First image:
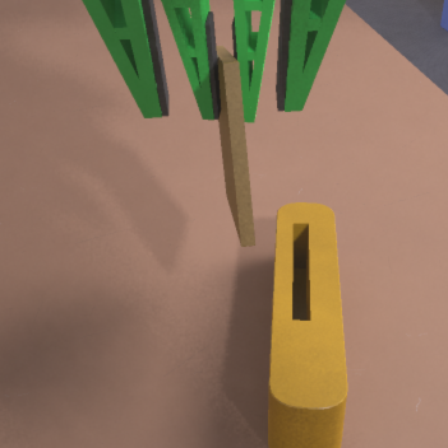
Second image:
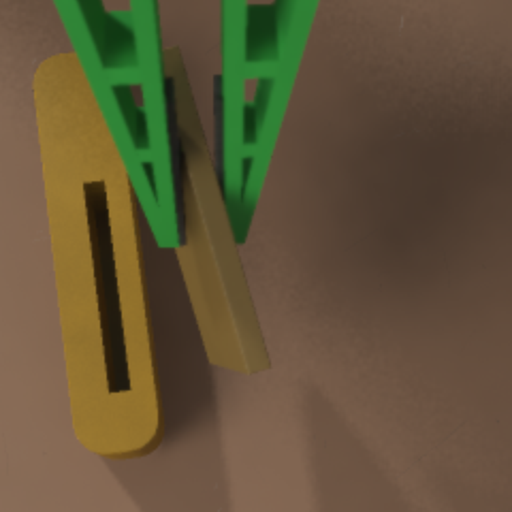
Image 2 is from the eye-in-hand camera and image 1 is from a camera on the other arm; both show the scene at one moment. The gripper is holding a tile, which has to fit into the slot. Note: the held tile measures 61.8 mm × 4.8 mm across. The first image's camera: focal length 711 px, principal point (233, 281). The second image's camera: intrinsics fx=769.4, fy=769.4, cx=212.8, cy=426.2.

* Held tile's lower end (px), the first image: (239, 218)
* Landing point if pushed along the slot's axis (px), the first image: (240, 266)
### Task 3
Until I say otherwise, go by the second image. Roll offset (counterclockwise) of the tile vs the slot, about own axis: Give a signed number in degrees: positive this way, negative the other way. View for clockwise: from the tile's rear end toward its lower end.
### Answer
10
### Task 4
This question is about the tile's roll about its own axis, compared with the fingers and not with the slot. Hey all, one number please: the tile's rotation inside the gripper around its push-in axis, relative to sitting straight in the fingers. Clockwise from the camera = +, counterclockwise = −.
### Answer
-14°
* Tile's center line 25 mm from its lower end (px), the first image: (232, 151)
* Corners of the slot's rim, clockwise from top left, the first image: (293, 223), (308, 223), (310, 320), (292, 320)
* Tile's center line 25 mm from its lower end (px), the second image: (194, 236)
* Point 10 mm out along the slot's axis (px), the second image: (101, 275)
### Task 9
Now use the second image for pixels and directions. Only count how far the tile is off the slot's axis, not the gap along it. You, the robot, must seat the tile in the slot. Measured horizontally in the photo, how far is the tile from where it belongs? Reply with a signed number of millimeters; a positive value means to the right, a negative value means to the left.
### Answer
+23.5 mm
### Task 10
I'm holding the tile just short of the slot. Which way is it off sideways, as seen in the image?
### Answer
Right.
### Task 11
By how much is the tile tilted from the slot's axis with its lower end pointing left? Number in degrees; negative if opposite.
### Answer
4
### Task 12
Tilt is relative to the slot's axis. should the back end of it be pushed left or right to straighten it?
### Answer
left
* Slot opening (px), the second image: (106, 285)
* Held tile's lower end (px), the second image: (184, 248)
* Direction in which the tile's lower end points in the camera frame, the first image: [0.10, 0.91, 0.39]
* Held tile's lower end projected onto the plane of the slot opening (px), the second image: (186, 273)
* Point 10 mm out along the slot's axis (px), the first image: (302, 246)
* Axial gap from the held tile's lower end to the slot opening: 22.1 mm
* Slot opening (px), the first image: (301, 267)
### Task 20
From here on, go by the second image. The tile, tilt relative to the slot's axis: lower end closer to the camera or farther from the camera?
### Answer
Farther
